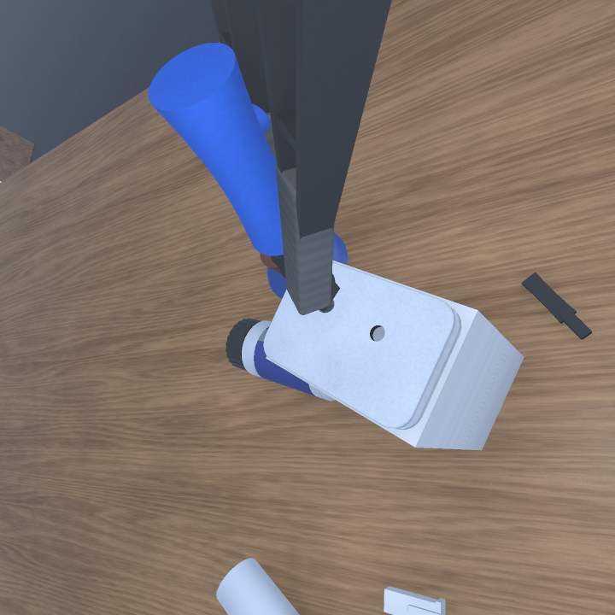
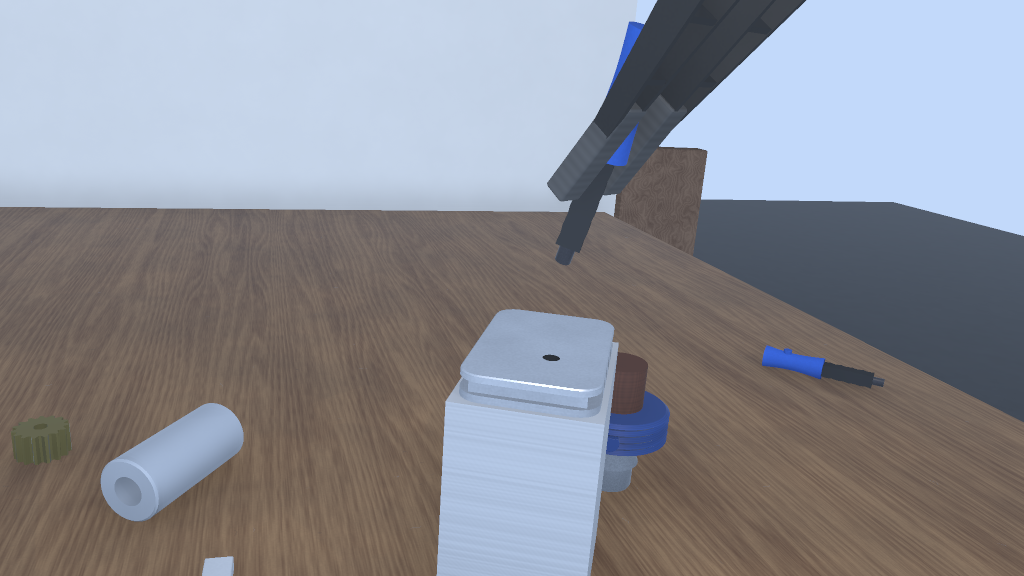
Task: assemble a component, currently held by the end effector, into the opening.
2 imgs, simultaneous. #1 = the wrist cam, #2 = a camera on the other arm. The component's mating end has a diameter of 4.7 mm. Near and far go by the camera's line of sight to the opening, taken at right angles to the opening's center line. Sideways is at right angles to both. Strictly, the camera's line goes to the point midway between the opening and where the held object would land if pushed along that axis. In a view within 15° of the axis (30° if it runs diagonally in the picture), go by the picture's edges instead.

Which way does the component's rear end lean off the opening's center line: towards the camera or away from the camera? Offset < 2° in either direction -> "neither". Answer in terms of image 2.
Towards

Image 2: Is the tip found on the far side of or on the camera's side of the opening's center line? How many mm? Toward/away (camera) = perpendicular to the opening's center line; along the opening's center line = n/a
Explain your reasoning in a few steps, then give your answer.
Image 2: tip at x=562, y=261, opening at x=551, y=357
Image 1: tip at x=325, y=305, opening at x=377, y=333
Let g be the gap along the axis, d the offset away from image 2's camera, and s the offset to the right in image 2
s ≈ 0.7 mm
In image 2 it looks 27.9 mm out along the axis: 0.93 g + 0.36 d = 27.9
In image 1 it looks 15.0 mm out along the axis: 0.48 g + 0.87 d + 0.13 s = 15.0
Solving: g = 29.7 mm, d = 0.7 mm
Answer: 0.7 mm to the far side

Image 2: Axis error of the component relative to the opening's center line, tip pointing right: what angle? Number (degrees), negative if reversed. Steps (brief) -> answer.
Tip at x=562, y=261
20 mm back along its center line: x=586, y=199
If it were straight, that would be at x=568, y=192
The difference has a component of 18.4 px right
At about 3.6 px/mm, that's 18.4 / 3.6 = 5.1 mm
Its rear end leans asin(5.1 / 20) = 15° that way, so its tip points left
Answer: -15
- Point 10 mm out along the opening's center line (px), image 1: x=362, y=325
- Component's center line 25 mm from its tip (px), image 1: x=294, y=252
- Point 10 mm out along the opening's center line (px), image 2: x=554, y=326
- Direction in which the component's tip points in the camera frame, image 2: [-0.30, 0.83, 0.46]
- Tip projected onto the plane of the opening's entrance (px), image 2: x=553, y=357
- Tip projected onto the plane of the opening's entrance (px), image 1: x=375, y=330

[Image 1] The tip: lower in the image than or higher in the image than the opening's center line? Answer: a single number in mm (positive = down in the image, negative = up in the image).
-0.5

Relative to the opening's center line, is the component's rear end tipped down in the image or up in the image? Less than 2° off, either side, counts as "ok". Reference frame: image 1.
Up

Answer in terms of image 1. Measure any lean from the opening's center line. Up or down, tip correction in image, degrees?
Up 16°
